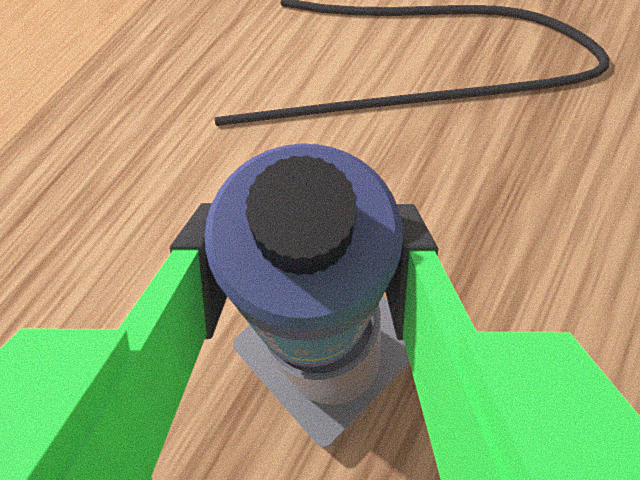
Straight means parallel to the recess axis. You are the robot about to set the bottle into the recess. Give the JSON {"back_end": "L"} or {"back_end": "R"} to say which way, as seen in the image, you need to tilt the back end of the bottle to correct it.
{"back_end": "L"}
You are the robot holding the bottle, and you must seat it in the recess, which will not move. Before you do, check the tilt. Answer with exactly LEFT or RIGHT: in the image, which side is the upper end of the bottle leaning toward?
RIGHT
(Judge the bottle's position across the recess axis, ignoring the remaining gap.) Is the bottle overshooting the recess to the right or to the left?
left
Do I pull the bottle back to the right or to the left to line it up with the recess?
right
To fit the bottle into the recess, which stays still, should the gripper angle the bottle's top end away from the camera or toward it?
Angle the top end 9 degrees away from the camera.
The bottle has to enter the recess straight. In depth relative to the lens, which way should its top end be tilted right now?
Away from the lens
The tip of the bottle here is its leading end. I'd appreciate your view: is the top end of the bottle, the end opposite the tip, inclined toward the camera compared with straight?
Yes
